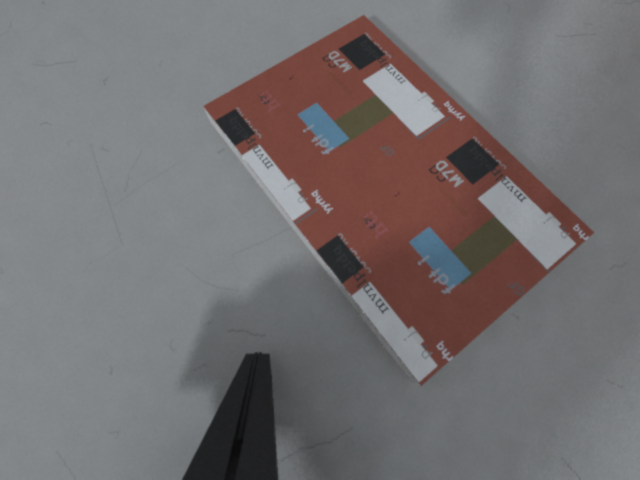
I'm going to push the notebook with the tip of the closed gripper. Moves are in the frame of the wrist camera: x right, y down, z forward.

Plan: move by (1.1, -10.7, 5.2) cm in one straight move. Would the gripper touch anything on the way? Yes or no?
Yes

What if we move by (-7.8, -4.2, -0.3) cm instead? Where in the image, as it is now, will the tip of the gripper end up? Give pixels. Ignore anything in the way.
(34, 246)
